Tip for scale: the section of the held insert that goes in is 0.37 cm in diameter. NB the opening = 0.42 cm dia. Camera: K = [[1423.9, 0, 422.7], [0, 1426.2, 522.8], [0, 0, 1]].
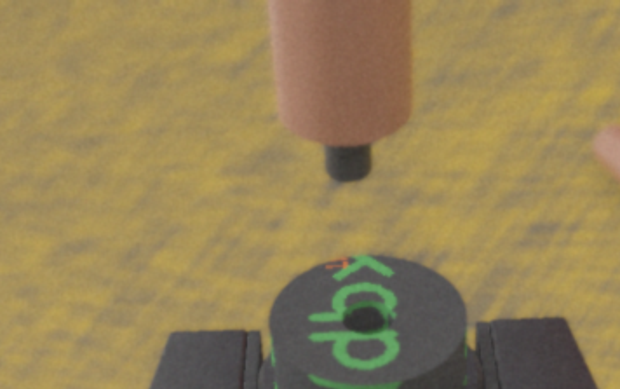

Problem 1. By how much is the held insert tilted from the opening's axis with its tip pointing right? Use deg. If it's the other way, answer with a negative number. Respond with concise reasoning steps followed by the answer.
Tip at (348,169)
10 mm back along its center line: (342,50)
If it were straight, that would be at (342,50)
The difference has a component of 0.0 px right
At about 13.98 px/mm, that's 0.0 / 13.98 = 0.0 mm
Its tail end leans asin(0.0 / 10) = 0° that way
Final answer: 0

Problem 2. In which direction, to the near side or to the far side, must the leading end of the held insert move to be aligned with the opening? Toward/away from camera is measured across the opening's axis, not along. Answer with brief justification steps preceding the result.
Tip at (348,169), opening at (368,317)
Gap along the axis ≈ 11.6 mm
Pushed straight in, it lands at (354,288)
Its miss has a component of 28.9 px to the far side
Scale that way ≈ 7.88 px/mm
Offset = 28.9 / 7.88 = 3.7 mm
Final answer: Near side

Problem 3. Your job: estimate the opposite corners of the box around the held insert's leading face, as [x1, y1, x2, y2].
[324, 155, 372, 183]

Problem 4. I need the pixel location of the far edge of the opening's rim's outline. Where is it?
(367,300)

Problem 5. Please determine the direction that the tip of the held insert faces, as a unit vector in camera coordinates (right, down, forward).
[0.00, 0.66, 0.75]

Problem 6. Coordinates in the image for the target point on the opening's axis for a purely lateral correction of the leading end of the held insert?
(362,197)
